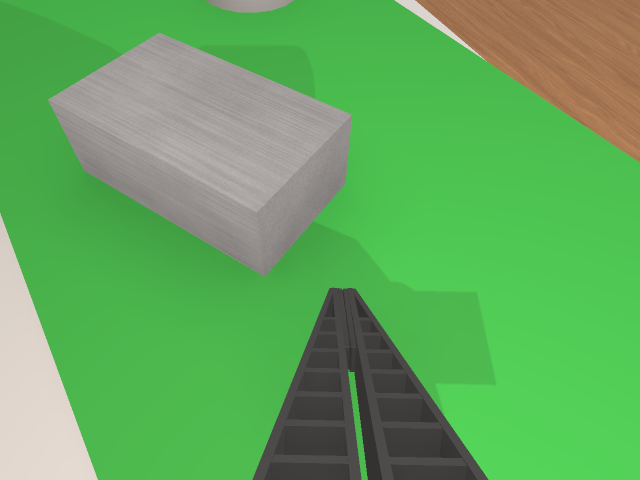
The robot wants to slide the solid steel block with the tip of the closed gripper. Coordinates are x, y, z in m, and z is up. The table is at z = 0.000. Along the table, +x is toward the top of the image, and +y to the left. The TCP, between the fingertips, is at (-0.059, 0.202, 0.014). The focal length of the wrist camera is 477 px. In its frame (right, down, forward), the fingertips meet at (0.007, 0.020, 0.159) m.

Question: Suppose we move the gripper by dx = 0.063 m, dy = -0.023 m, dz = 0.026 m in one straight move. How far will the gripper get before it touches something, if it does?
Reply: All the way

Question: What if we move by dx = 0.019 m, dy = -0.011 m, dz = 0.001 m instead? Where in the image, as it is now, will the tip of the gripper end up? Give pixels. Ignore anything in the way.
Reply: (371, 250)

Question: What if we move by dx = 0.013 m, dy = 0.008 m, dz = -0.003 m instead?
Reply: (319, 269)

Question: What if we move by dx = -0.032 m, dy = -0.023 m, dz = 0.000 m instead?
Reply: (424, 395)

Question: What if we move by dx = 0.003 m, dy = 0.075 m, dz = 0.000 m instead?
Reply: (116, 287)

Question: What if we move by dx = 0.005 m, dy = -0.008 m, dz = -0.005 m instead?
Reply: (363, 293)

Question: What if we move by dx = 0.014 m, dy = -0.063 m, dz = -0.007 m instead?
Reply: (510, 277)

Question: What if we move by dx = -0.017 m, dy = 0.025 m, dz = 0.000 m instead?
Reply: (264, 344)
